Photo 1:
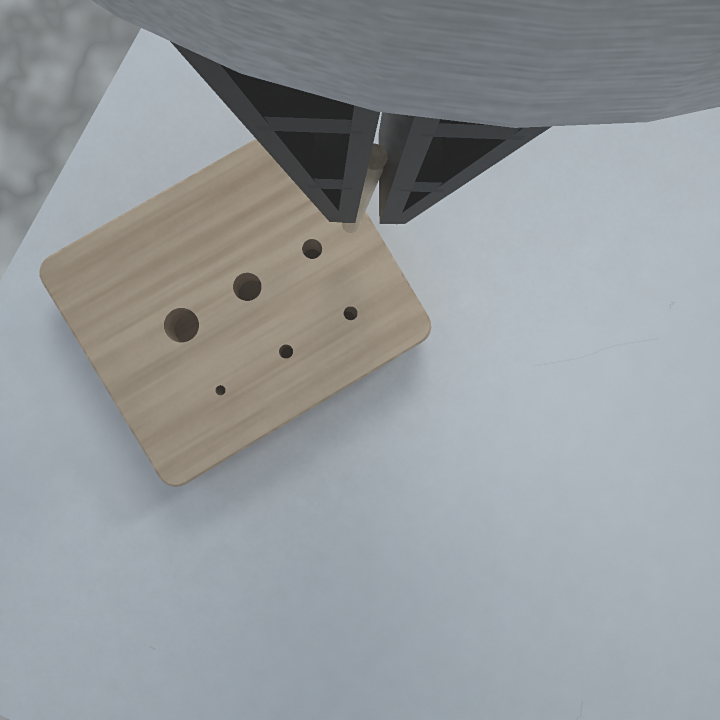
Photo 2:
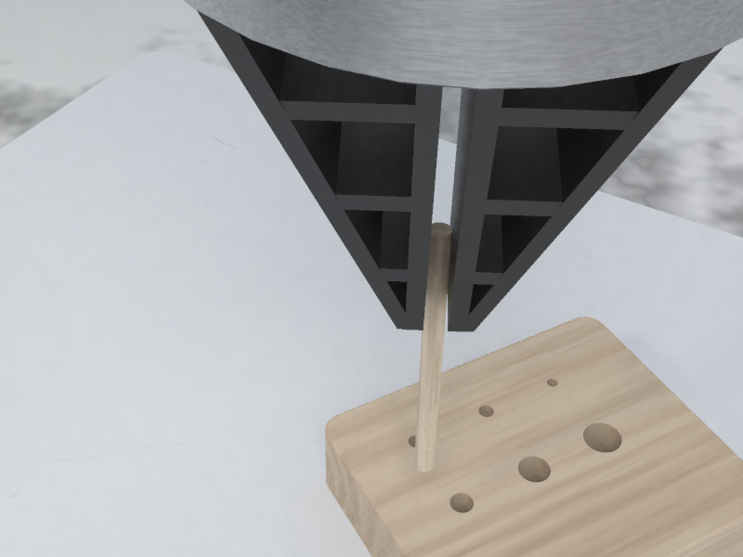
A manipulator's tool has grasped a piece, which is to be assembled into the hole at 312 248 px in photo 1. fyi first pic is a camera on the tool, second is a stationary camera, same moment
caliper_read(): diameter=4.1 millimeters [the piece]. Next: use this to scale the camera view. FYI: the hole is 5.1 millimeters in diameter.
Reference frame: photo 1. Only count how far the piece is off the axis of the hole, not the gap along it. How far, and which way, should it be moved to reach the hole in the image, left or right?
8.9 mm left

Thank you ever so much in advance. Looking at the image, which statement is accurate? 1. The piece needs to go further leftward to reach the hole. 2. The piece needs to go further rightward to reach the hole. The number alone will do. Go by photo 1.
1

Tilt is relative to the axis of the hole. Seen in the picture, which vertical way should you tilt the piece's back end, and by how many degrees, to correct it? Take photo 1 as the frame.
Up, 2°

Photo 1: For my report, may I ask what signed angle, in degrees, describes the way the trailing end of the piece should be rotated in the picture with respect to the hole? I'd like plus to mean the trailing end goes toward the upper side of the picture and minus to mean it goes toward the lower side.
+2°

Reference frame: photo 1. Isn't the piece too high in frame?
Yes

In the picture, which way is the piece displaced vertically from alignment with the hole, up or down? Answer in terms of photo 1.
Up

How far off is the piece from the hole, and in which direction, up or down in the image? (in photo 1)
2.9 mm up
